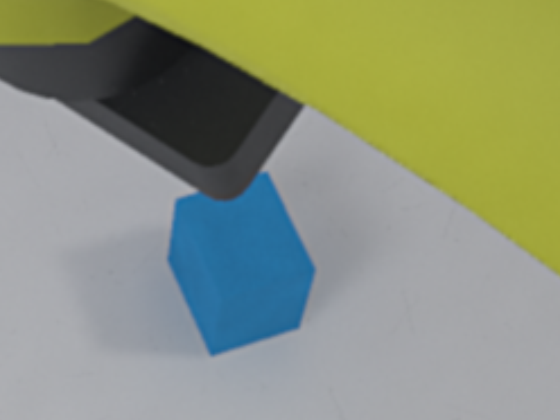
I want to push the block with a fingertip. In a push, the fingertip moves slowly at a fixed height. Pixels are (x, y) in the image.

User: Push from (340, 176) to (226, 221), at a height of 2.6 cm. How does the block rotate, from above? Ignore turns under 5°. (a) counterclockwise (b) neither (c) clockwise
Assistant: a

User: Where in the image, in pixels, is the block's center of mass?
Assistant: (238, 265)

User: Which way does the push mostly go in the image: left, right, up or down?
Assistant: left
